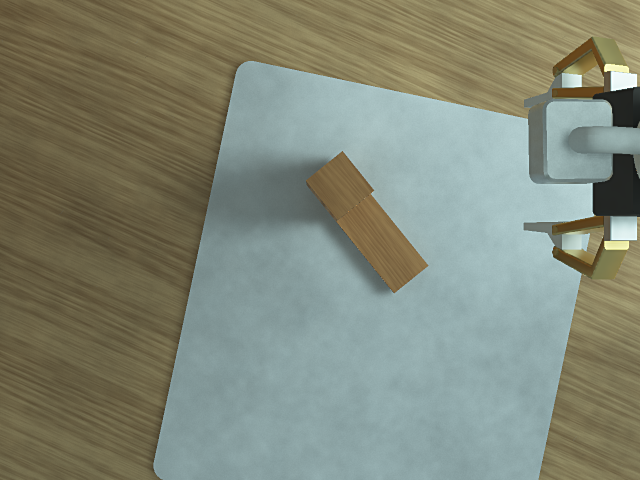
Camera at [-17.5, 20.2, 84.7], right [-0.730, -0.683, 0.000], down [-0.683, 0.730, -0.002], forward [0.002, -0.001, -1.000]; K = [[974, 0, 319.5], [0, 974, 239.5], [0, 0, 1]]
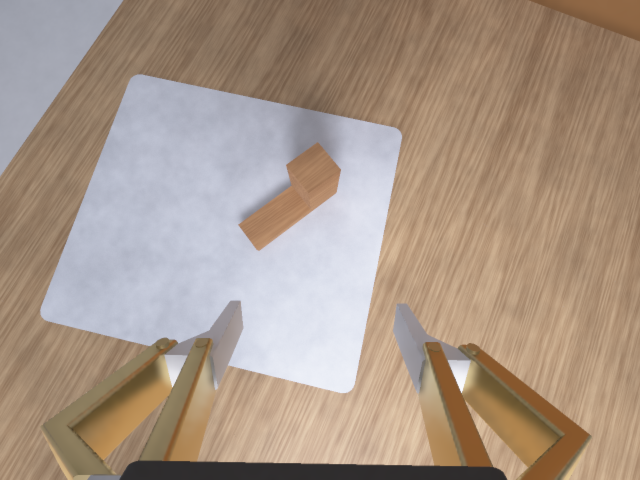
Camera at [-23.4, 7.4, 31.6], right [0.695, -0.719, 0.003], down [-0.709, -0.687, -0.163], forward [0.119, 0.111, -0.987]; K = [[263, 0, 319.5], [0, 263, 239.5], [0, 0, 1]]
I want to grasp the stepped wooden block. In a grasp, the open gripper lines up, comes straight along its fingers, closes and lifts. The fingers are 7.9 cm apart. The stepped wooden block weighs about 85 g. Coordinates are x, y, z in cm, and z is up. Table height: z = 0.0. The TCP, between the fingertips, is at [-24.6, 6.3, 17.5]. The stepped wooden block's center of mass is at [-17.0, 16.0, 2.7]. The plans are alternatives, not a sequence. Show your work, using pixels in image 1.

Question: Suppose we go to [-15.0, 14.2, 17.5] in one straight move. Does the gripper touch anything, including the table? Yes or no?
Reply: Path of the gripper's tip: [533, 165] to [353, 154]
Height above the table: 17.5 cm to 17.5 cm
Nothing is in the way.
Answer: No

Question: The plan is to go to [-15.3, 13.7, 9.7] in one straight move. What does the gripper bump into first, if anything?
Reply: Path of the gripper's tip: [533, 165] to [357, 162]
Height above the table: 17.5 cm to 9.7 cm
Nothing is in the way.
Answer: Nothing

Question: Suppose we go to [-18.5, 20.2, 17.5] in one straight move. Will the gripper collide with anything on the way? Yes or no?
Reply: Path of the gripper's tip: [533, 165] to [330, 252]
Height above the table: 17.5 cm to 17.5 cm
Nothing is in the way.
Answer: No

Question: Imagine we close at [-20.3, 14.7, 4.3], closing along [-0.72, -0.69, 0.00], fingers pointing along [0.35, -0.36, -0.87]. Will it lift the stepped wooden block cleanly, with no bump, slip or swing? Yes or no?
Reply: Open fingertips: [342, 218] and [438, 217]
Their height above the table: 4.3 cm
Way in: a finger hits the stepped wooden block at [337, 219].
Answer: No

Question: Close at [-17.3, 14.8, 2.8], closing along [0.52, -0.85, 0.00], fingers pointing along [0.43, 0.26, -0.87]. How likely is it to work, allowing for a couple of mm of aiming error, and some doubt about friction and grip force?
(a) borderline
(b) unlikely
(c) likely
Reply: Open fingertips: [352, 240] and [371, 148]
Their height above the table: 2.8 cm
Way in: clear.
The fingers overlap it by 2.8 cm from their tips.
They meet a corner or a slope.
That's too steep for friction to hold.
Answer: b
